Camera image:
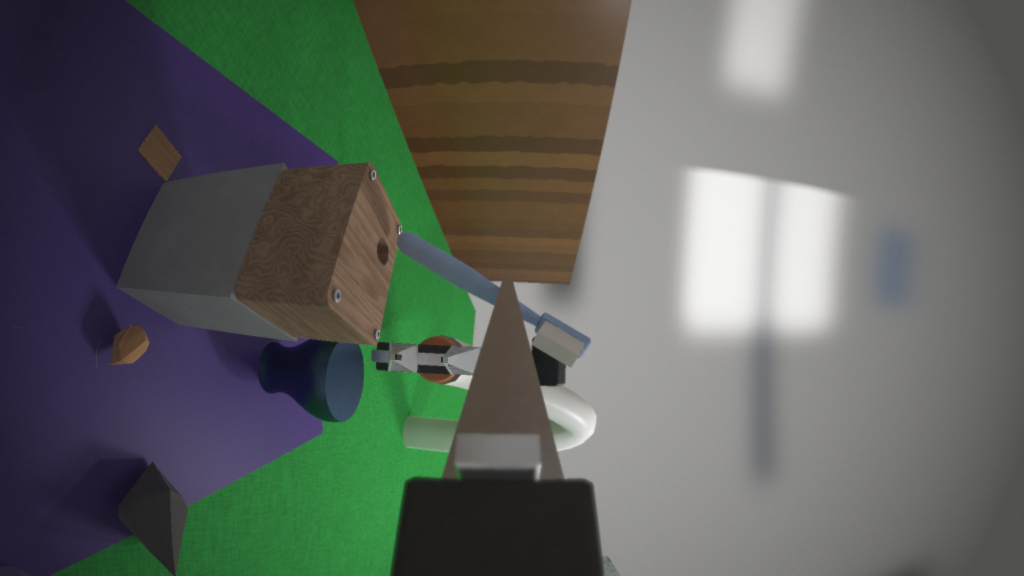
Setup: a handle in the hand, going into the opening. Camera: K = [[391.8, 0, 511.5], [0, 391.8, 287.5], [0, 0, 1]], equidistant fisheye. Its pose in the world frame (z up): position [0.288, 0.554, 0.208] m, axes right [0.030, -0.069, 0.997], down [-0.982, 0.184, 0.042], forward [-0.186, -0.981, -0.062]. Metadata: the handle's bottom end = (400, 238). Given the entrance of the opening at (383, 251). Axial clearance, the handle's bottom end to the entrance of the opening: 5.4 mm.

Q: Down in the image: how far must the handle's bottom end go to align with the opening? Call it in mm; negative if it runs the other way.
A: 7
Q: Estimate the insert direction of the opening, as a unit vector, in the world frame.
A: [0.00, 0.00, -1.00]
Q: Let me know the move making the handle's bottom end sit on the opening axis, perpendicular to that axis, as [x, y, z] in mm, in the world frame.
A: [-6.0, 10.9, 0.0]
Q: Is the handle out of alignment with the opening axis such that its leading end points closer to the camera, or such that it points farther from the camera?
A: Farther
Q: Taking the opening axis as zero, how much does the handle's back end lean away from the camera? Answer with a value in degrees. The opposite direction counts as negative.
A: -11
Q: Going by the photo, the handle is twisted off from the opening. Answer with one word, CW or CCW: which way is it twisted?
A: CW
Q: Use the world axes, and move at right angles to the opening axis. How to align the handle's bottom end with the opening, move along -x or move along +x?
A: -x
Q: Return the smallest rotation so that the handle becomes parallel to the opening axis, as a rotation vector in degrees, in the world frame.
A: [13, 26, 0]
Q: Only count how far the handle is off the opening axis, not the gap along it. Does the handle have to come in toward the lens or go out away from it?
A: in
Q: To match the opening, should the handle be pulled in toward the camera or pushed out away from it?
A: Pulled in
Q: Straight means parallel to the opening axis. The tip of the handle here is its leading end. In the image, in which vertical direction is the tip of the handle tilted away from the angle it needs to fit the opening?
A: Up
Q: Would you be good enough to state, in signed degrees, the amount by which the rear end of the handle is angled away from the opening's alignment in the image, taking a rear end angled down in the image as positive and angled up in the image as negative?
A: +26°
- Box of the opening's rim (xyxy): [377, 237, 388, 265]
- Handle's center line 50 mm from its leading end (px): (478, 285)
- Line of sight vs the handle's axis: 62°
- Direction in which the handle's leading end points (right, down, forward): [-0.85, -0.50, 0.19]
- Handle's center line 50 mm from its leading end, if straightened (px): (494, 240)
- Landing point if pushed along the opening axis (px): (390, 238)
